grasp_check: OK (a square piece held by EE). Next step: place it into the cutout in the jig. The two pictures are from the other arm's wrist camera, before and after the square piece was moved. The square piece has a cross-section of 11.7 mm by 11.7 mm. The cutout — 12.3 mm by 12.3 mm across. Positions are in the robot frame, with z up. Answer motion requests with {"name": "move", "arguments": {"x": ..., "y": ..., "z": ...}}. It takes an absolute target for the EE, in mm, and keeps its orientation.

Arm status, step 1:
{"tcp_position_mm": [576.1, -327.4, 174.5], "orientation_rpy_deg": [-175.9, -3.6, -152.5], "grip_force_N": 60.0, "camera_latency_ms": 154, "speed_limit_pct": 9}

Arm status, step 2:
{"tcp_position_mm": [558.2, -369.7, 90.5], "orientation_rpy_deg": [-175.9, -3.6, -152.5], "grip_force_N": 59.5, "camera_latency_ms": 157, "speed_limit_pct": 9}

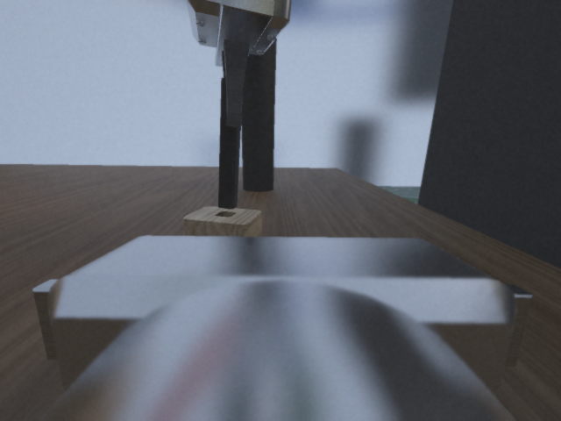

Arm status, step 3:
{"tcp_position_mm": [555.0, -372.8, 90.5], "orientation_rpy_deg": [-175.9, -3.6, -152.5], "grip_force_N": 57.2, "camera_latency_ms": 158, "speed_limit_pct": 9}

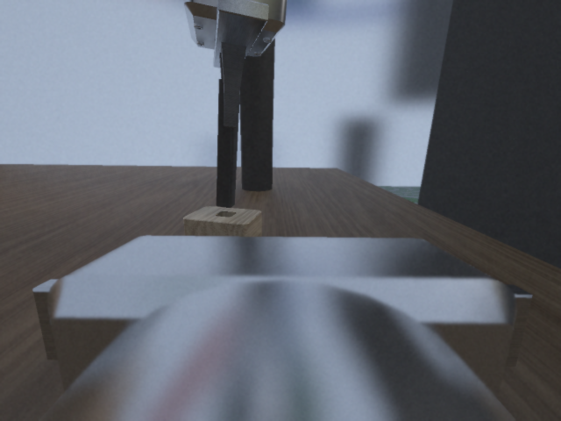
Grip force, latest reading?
57.2 N

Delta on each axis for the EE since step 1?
[-21.1, -45.4, -84.0]
